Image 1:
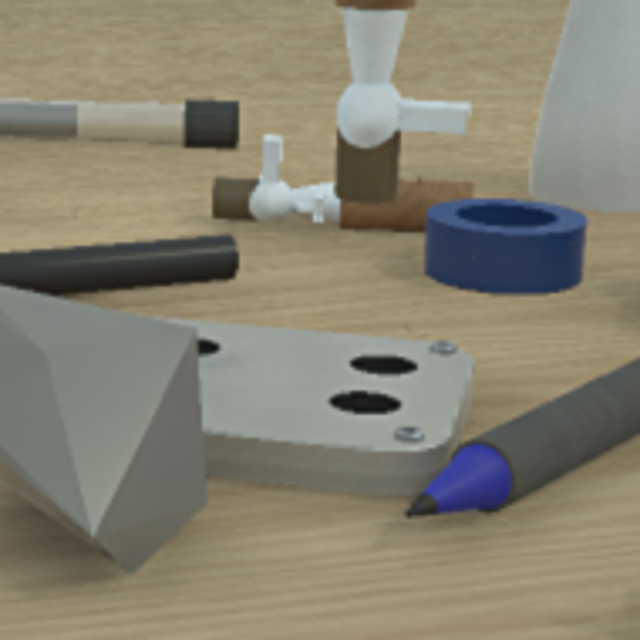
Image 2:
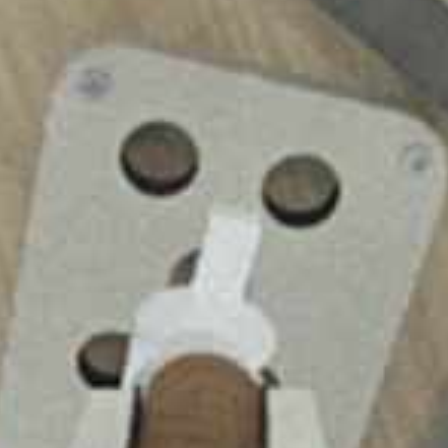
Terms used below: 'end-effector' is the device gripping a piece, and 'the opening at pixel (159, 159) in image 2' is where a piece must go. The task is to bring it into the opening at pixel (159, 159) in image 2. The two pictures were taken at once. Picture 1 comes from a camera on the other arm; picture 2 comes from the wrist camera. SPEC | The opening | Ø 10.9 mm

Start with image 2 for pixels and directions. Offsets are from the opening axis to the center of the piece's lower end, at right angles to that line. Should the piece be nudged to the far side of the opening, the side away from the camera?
No
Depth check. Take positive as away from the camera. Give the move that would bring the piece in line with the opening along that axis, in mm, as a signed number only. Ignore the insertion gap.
-4
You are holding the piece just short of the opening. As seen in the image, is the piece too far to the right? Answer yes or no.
Yes
